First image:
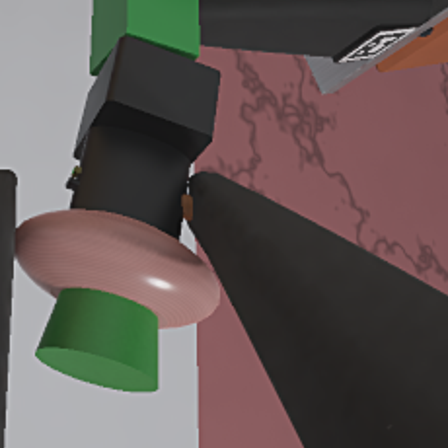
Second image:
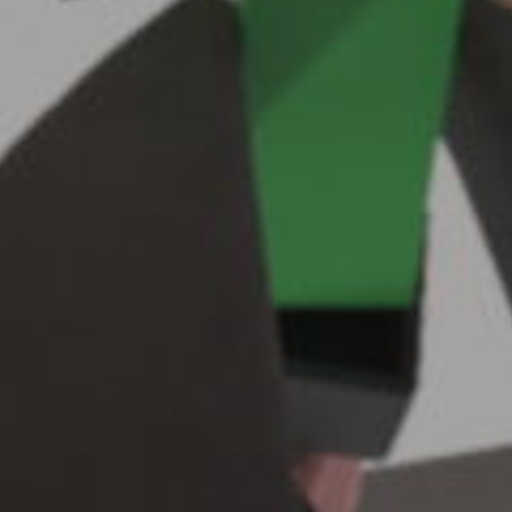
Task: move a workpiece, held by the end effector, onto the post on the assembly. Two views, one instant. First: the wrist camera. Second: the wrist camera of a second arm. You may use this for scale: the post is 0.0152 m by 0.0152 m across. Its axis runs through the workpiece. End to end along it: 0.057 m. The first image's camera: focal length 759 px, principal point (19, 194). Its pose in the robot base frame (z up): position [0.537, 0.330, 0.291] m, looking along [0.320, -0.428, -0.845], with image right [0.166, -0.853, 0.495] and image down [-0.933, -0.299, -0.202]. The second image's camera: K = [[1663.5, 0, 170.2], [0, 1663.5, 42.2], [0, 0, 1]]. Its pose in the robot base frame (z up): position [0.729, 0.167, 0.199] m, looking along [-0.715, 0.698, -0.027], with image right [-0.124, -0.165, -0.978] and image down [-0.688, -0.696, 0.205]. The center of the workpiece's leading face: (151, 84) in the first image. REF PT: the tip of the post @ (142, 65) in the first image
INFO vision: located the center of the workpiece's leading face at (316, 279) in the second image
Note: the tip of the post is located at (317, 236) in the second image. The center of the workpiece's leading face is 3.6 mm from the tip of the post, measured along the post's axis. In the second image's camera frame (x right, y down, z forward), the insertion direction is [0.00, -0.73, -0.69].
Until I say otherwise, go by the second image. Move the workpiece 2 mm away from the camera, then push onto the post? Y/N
No. Swing the workpiece's tail end 5° right and 10° toward the camera, pivoting on its leading end. Roll it 8° clockwise, as seen from its tail end. Then make that move, and slide it straight on.

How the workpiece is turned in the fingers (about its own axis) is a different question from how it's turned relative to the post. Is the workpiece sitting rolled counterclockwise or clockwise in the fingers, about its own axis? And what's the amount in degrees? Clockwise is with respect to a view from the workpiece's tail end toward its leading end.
clockwise, 15°

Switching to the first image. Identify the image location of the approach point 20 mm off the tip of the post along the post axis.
(141, 159)

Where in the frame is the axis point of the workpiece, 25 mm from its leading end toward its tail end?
(130, 193)

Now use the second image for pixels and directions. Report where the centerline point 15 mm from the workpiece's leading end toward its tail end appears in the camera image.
(296, 351)

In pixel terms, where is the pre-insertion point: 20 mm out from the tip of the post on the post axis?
(304, 370)

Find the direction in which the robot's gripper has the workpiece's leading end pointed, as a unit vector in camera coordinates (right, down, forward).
[0.06, -0.58, -0.81]

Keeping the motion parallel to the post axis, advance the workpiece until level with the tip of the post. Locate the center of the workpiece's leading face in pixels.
(318, 253)

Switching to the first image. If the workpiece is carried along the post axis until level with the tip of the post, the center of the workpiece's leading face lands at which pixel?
(151, 68)

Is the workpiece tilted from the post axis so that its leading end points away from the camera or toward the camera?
away

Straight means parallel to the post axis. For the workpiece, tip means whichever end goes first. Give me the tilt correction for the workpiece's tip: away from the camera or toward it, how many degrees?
Toward the camera, 8°
